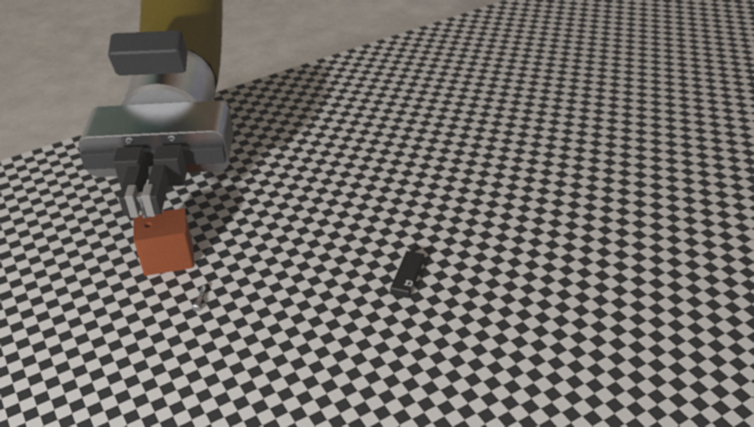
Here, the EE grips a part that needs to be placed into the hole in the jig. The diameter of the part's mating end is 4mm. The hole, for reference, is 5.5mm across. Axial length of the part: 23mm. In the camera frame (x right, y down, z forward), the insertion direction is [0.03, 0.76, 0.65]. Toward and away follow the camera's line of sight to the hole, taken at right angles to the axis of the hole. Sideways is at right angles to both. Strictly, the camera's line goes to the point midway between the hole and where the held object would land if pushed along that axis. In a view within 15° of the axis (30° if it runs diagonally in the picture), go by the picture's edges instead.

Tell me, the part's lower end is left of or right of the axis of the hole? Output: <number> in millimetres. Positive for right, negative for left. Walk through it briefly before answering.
Tip at (145, 216), hole at (147, 225)
Gap along the axis ≈ 9.4 mm
Pushed straight in, it lands at (147, 225)
Its miss has a component of 0.3 px left
Scale that way ≈ 1.32 px/mm
Offset = 0.3 / 1.32 = 0.2 mm
Answer: -0.2
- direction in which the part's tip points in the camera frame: [-0.01, 0.71, 0.70]
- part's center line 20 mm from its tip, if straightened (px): (139, 196)
